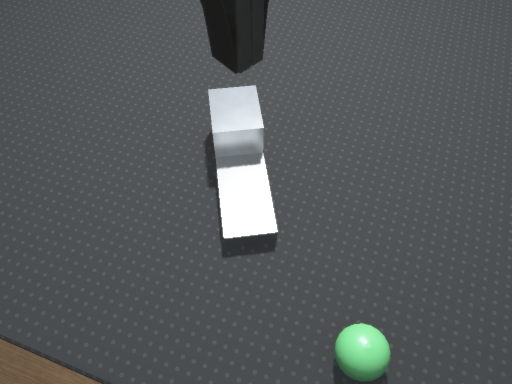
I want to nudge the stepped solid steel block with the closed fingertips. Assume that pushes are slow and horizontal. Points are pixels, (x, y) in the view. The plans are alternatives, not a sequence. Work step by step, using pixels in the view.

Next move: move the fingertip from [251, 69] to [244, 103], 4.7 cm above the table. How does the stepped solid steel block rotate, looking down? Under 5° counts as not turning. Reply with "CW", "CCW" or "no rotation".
Center of mass: [239, 151]
The line of the push goes through the center of mass.
That leaves almost no lever to turn it.
Answer: no rotation

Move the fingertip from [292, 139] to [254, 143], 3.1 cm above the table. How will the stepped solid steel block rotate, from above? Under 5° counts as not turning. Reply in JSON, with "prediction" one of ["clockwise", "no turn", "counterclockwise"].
Center of mass: [239, 151]
Looking along the push, its line passes 0.1 cm left of the center of mass.
That leaves almost no lever to turn it.
Answer: {"prediction": "no turn"}

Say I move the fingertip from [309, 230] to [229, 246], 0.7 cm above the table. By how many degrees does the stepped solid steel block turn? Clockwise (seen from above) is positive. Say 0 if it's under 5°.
Center of mass: [239, 151]
Looking along the push, its line passes 8.6 cm left of the center of mass.
Pushing on the left turns it clockwise.
Answer: 26

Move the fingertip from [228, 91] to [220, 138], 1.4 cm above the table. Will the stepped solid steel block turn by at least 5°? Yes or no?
Center of mass: [239, 151]
Looking along the push, its line passes 2.0 cm right of the center of mass.
Pushing on the right turns it counterclockwise.
Answer: Yes

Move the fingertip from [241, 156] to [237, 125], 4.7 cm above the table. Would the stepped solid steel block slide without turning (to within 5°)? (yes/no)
Center of mass: [239, 151]
The line of the push goes through the center of mass.
That leaves almost no lever to turn it.
Answer: yes

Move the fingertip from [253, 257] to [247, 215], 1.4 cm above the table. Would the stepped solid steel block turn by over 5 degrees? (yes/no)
Center of mass: [239, 151]
The line of the push goes through the center of mass.
That leaves almost no lever to turn it.
Answer: no
